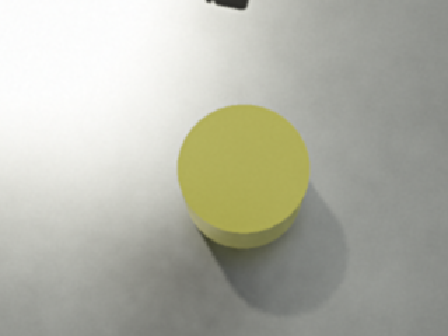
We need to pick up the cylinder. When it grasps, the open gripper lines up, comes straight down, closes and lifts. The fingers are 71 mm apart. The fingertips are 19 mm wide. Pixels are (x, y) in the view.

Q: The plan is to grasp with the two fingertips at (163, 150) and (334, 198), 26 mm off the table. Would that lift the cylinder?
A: Yes.
